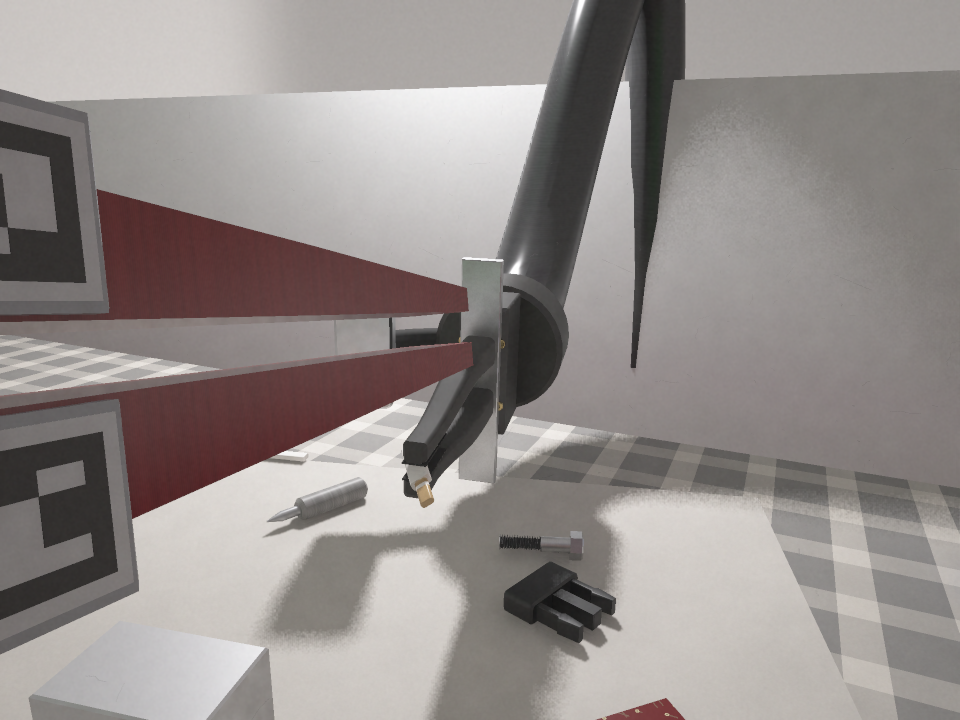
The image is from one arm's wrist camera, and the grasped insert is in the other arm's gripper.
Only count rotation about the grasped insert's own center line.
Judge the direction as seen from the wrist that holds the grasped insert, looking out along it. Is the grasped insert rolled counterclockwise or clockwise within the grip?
Clockwise

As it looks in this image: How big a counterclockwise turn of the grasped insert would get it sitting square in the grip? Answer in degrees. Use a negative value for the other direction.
-29.9

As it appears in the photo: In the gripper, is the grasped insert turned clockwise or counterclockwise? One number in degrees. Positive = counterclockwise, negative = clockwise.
29.9
